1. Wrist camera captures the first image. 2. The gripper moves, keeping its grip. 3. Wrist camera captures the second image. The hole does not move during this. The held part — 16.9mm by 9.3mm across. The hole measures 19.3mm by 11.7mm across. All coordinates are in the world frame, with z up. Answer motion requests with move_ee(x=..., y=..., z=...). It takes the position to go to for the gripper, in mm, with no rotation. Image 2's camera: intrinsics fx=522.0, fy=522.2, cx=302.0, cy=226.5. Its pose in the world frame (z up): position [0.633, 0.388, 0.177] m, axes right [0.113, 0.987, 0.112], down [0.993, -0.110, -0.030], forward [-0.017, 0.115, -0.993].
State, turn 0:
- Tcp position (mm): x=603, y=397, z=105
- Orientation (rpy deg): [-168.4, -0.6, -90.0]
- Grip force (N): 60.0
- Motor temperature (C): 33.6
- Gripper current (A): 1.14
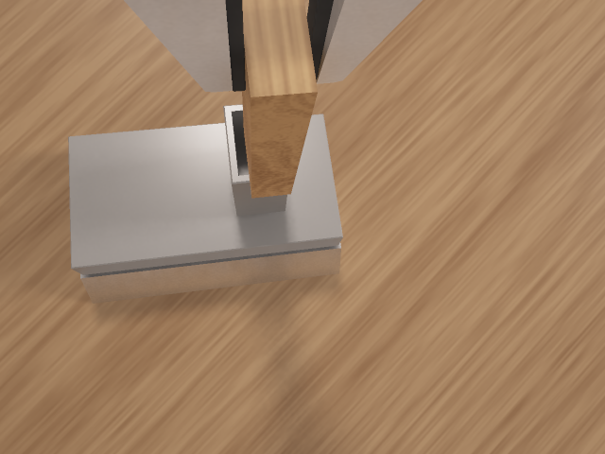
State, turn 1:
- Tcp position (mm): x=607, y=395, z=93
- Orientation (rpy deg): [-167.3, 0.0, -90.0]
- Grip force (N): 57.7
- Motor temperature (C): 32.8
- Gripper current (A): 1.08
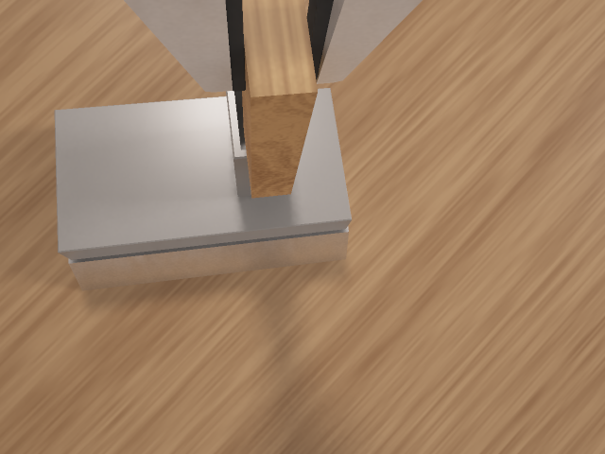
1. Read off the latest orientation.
[-167.3, 0.0, -90.0]
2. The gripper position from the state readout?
x=607, y=395, z=93
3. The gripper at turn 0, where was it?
x=603, y=397, z=105
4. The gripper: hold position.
move_ee(x=607, y=395, z=93)
